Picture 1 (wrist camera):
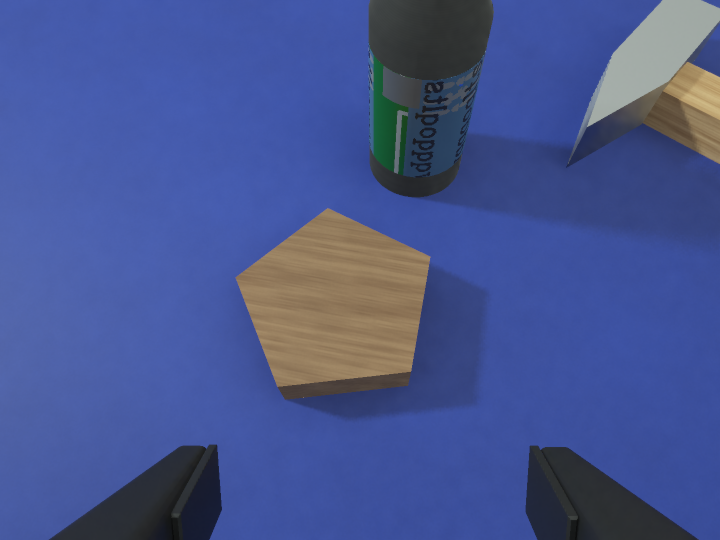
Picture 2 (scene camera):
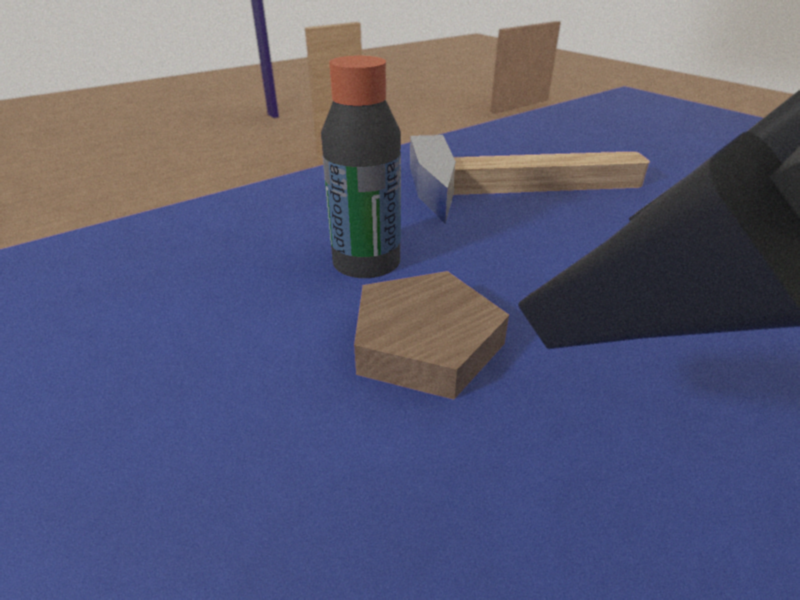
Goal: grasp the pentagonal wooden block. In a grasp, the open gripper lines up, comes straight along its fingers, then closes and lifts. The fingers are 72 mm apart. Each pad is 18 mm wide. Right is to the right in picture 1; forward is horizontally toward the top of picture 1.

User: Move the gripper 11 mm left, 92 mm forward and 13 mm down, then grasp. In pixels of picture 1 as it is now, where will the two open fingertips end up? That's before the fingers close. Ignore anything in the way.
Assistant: (231, 192) and (445, 190)

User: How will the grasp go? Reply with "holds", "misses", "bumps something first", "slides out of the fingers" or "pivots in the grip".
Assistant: misses
